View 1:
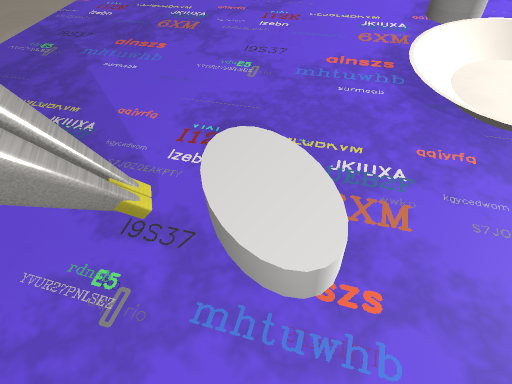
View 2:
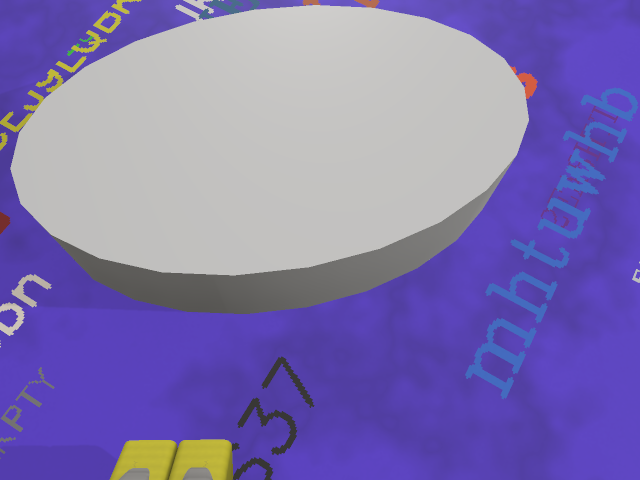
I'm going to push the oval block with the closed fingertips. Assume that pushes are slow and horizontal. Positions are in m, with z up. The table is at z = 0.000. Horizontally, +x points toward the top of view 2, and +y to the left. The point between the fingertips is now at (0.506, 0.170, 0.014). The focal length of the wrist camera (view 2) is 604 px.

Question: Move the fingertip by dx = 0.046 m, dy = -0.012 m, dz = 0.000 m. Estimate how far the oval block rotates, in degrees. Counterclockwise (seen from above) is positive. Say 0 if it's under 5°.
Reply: 0

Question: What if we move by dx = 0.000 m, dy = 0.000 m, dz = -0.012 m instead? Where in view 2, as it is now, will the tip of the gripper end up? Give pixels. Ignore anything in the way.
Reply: (190, 463)

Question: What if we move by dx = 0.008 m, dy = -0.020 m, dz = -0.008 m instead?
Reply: (292, 421)
